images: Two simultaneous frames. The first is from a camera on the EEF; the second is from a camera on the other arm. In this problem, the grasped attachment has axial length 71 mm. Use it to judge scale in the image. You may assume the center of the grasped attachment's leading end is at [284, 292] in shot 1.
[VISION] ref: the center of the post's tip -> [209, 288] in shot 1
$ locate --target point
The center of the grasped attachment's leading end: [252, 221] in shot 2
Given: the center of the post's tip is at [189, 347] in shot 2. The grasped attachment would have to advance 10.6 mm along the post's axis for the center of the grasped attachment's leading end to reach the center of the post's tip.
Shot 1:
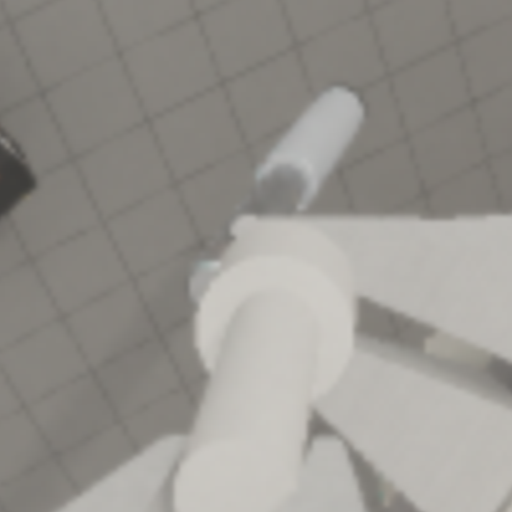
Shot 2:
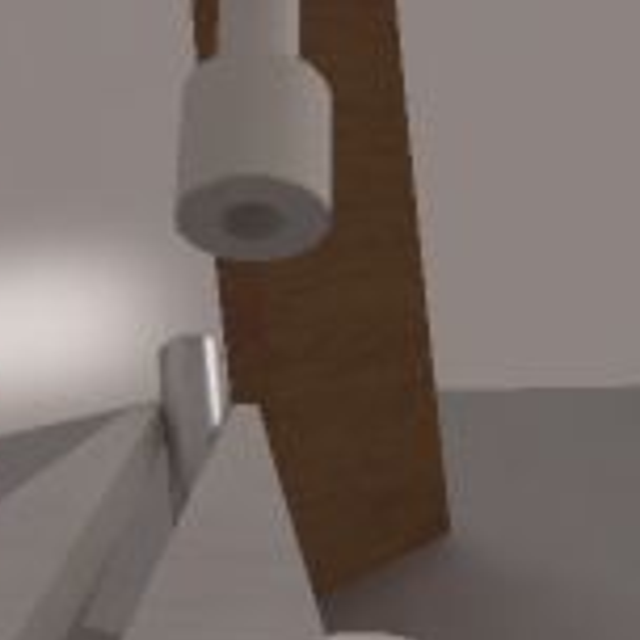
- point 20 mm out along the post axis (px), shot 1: [174, 338]
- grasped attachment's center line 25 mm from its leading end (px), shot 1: [271, 347]
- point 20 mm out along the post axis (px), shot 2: [178, 217]
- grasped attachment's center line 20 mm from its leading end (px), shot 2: [256, 92]
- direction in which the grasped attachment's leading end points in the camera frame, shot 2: [0.07, 0.85, -0.53]
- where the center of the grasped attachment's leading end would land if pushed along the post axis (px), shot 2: [261, 294]
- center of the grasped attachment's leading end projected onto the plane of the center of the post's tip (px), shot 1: [298, 267]

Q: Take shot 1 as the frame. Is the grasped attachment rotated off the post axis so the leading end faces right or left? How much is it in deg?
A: left, 7.2°

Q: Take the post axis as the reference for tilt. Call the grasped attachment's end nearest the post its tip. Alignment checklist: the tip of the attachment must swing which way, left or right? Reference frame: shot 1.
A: right

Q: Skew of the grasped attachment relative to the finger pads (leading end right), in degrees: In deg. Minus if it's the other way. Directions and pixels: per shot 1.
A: -7.2

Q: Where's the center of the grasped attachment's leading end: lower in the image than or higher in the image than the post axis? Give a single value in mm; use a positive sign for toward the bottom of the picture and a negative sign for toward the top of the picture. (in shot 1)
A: -3.1

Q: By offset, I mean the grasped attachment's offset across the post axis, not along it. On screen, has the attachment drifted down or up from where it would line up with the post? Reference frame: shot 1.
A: Up

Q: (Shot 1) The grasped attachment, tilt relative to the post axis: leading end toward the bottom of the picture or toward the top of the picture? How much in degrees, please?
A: down, 3.8°
